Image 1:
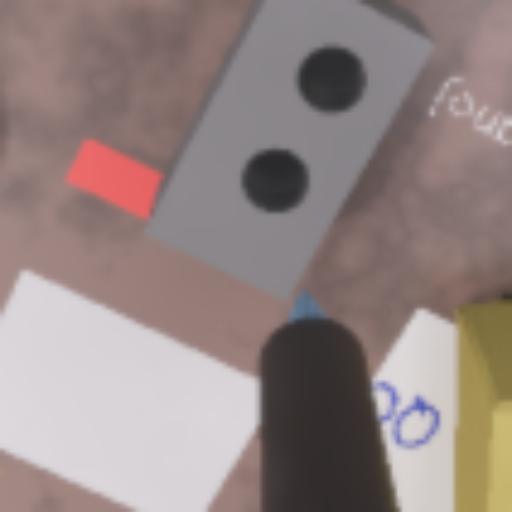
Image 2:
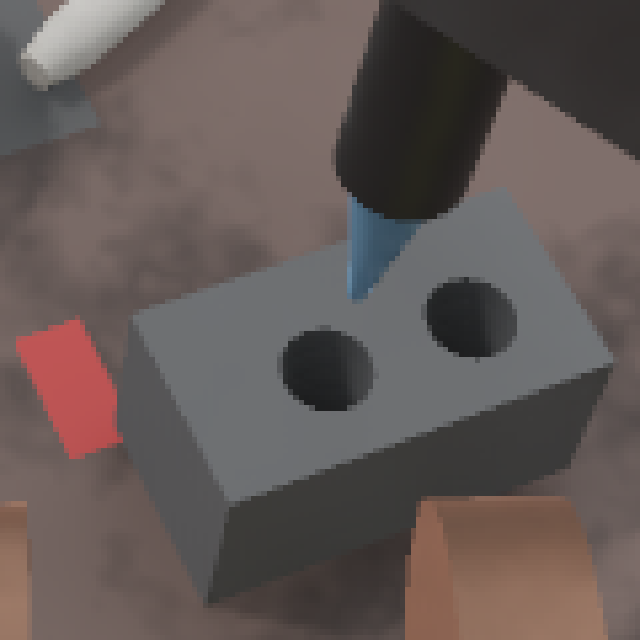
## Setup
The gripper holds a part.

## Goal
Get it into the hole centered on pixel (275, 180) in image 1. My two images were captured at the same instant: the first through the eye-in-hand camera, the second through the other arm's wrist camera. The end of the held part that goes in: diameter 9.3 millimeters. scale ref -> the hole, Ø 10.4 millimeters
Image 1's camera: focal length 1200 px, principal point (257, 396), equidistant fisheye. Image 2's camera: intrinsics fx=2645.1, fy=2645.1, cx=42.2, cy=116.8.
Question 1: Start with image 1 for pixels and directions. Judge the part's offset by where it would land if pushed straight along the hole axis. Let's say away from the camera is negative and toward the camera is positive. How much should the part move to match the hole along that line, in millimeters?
+7.5 mm
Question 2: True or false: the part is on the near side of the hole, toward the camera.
False
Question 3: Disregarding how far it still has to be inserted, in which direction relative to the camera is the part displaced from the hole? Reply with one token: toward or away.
away
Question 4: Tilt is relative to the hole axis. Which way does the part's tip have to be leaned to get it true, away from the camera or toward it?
Toward
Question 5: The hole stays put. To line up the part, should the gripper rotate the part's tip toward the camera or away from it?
Rotate the tip 2° toward the camera.
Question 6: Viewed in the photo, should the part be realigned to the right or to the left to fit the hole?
Left
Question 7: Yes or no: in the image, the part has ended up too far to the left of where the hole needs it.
No
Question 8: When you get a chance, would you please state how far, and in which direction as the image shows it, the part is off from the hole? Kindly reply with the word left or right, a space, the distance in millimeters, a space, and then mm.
right 3.5 mm
